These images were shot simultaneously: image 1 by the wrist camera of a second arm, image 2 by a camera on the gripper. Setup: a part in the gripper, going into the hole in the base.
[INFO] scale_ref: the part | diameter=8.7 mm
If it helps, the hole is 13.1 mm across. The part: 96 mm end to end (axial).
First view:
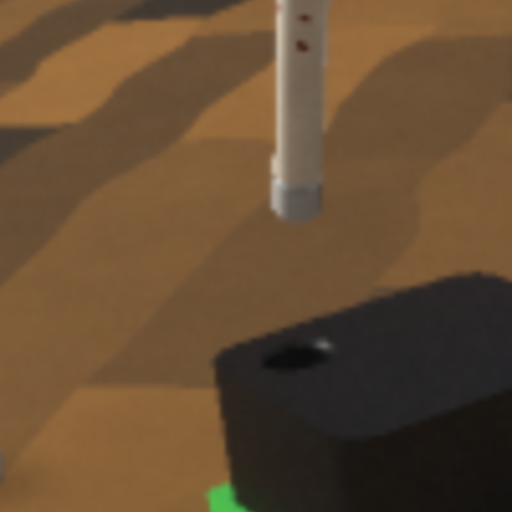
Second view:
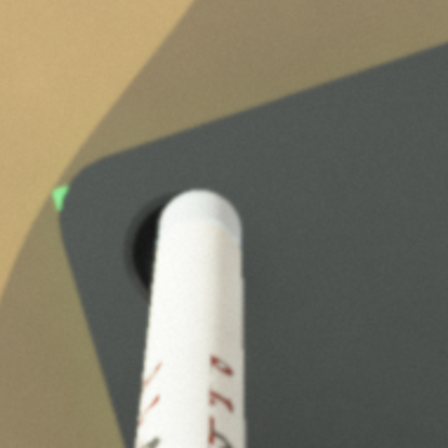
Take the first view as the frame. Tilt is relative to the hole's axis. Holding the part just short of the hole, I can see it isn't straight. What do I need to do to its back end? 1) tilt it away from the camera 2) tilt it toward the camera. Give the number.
1

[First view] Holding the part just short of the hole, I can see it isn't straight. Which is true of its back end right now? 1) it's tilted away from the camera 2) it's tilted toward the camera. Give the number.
2

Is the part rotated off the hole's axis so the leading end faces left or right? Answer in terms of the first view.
left

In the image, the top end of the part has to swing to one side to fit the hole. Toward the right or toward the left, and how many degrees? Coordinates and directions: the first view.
Toward the left, 5°

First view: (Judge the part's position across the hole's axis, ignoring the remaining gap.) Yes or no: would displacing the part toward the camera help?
Yes

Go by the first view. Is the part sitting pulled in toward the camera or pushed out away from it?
Pushed out away from the camera, 1 mm.
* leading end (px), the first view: [298, 210]
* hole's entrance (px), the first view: [297, 354]
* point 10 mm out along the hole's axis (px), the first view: [291, 307]
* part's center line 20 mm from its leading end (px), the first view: [299, 129]
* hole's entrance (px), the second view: [182, 252]
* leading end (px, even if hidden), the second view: [200, 226]
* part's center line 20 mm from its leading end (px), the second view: [197, 300]
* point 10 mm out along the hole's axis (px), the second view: [178, 246]
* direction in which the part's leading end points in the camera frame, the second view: [0.08, -0.14, 0.99]
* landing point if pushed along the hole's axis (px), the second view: [209, 244]
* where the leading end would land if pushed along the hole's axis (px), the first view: [313, 349]
